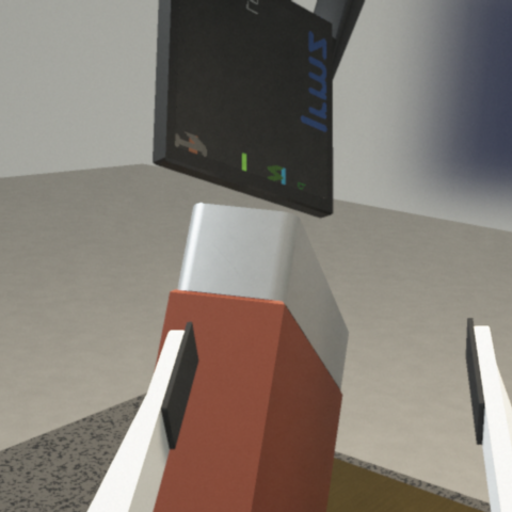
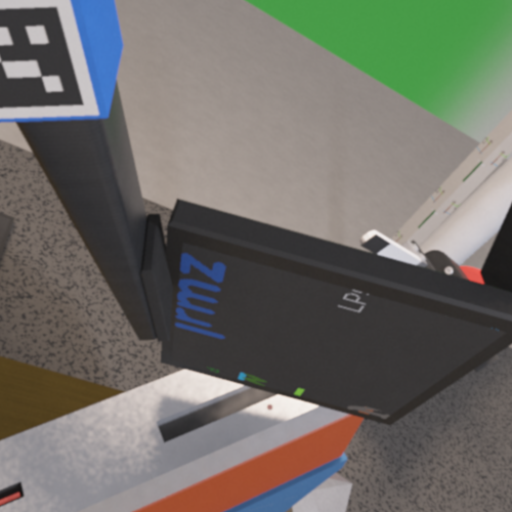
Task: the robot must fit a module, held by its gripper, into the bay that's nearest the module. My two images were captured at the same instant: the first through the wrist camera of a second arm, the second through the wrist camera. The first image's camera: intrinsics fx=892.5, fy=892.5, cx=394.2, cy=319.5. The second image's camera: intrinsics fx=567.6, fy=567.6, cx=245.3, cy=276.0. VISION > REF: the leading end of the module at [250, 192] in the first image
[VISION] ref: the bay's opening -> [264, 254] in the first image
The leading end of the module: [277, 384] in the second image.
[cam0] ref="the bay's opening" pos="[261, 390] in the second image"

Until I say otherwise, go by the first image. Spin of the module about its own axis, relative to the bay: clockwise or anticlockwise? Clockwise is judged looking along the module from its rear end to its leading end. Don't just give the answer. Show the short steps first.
Across its leading end, its midline runs from [160, 163] to [325, 216]
Matched to the bay, that would run from [225, 150] to [270, 225]
So it's rolled about 37° clockwise
=> clockwise

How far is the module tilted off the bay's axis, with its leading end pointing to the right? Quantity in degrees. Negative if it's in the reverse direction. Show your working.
Leading end at [250, 192]
50 mm back along its center line: [252, 48]
If it were straight, that would be at [275, 51]
The difference has a component of 23.2 px to the left
At about 3.09 px/mm, that's 23.2 / 3.09 = 7.5 mm
Its rear end leans asin(7.5 / 50) = 9° that way, so its leading end points to the right
=> 9

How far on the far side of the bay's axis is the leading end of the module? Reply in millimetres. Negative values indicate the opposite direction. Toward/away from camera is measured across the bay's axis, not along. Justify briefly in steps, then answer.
The first image: leading end at [250, 192], bay at [264, 254]
The second image: leading end at [277, 384], bay at [261, 390]
Let g be the gap along the axis, d the offset away from the first image's camera, and s the offset to the right in the first image
s ≈ -7.6 mm
In the first image it looks 18.7 mm out along the axis: 0.96 g - 0.28 d = 18.7
In the second image it looks 4.4 mm across the axis (right is positive): -0.65 d - 0.76 s = 4.4
Solving: g = 20.1 mm, d = 2.1 mm
=> 2.1

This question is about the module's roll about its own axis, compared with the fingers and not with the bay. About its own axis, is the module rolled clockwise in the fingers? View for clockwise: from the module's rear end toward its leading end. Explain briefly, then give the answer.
Across its leading end, its midline runs from [160, 163] to [325, 216]
Square in the fingers, that would run from [182, 156] to [305, 221]
So it's rolled about 15° clockwise
=> yes

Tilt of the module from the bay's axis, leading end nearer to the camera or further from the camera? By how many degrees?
0°

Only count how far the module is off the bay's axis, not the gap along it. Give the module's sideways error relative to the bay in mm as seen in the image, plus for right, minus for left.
-7.6 mm

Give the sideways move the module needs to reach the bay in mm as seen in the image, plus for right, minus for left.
+7.6 mm
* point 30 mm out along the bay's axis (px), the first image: [279, 165]
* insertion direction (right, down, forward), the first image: [-0.13, 0.96, -0.24]
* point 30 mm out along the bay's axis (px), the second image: [268, 346]
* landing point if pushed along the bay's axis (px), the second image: [271, 411]
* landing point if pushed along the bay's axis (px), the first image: [239, 252]

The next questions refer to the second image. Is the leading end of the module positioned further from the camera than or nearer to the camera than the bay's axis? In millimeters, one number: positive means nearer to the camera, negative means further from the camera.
6.4
